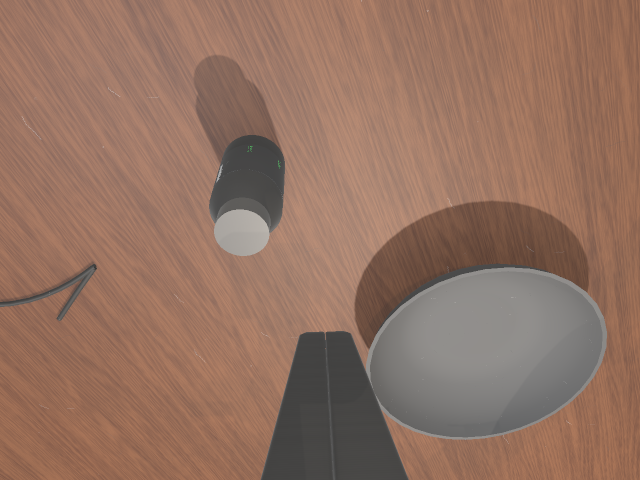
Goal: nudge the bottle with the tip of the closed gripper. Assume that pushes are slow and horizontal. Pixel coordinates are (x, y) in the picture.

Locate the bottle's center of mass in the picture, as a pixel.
(249, 191)

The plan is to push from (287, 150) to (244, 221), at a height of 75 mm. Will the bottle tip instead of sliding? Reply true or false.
true
